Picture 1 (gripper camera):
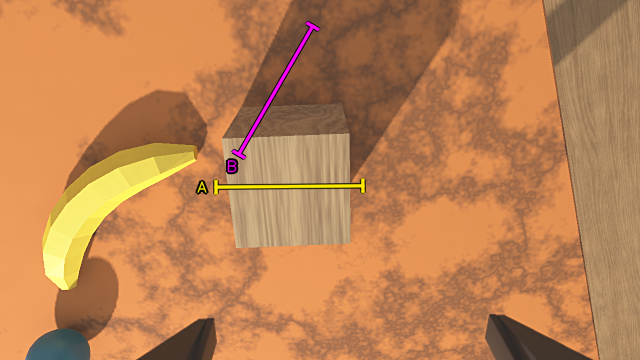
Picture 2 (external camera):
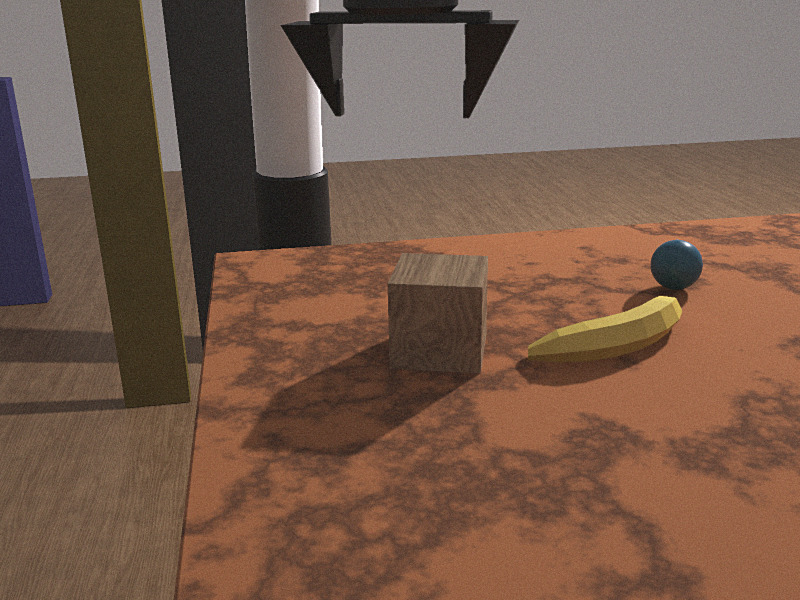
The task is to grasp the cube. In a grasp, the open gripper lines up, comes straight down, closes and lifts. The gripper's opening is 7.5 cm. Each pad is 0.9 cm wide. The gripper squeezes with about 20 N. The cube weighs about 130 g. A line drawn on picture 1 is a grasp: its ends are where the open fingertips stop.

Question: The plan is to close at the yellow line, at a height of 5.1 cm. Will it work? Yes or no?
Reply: Yes

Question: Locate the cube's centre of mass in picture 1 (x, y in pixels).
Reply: [292, 171]
